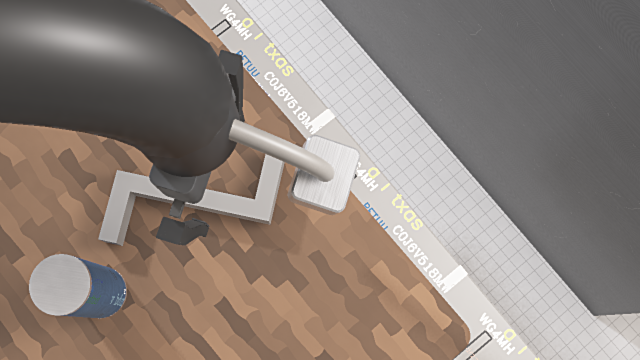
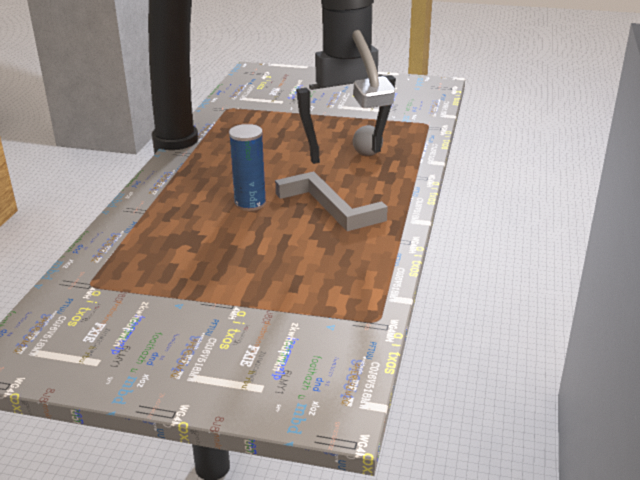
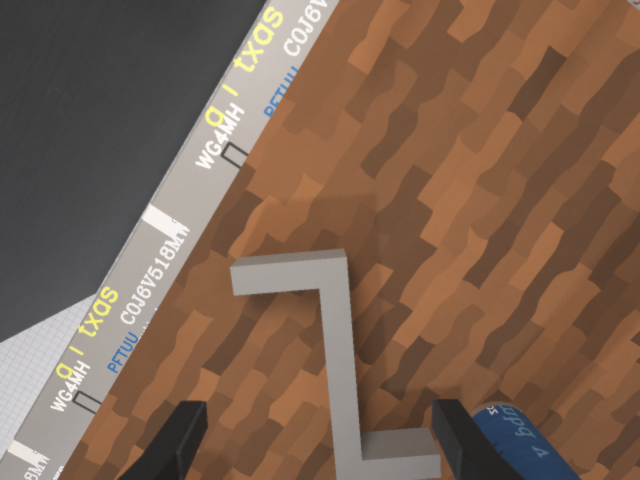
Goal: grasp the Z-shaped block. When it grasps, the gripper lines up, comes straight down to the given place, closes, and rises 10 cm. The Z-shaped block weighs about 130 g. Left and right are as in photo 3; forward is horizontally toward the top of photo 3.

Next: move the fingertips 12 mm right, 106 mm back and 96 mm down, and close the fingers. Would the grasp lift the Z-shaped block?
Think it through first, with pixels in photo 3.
Open fingertips: [272, 454] and [398, 453]
Their height above the table: 12 mm
Way in: a finger hits the Z-shaped block at [405, 462].
Answer: No.
